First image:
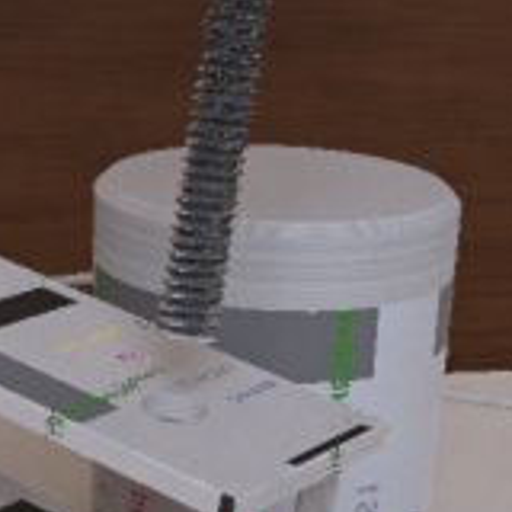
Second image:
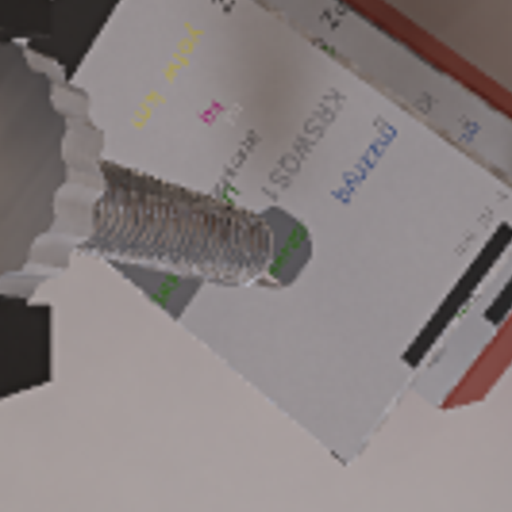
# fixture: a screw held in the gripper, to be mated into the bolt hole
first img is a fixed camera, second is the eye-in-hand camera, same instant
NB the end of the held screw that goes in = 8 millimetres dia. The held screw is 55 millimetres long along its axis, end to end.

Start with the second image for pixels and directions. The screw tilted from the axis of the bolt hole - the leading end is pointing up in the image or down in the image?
down

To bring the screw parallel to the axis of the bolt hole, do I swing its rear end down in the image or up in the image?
down

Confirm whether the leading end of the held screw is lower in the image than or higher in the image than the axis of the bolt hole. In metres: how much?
higher, 0.0007 m

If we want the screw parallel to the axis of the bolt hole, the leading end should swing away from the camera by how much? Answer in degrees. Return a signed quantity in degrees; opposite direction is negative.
-4

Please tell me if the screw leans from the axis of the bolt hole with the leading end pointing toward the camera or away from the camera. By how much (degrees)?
away, 4 degrees
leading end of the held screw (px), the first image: (185, 336)
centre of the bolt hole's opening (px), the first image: (174, 408)
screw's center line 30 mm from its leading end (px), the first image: (226, 85)
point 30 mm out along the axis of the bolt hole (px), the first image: (208, 174)
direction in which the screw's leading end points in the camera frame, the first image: [-0.16, 0.93, 0.33]
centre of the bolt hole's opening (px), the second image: (272, 247)
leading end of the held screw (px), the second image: (239, 248)
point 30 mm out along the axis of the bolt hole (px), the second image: (146, 276)
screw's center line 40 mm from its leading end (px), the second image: (47, 194)
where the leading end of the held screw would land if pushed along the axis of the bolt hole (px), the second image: (274, 240)
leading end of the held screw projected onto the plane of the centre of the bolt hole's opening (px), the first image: (175, 406)
